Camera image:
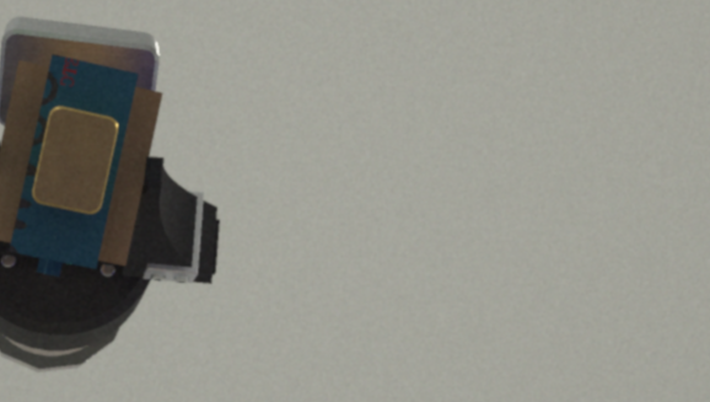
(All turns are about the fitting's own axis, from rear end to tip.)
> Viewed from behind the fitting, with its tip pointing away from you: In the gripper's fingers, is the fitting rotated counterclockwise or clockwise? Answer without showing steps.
Counterclockwise

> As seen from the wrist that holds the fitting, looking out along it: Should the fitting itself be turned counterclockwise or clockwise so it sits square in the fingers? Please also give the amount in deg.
6° clockwise
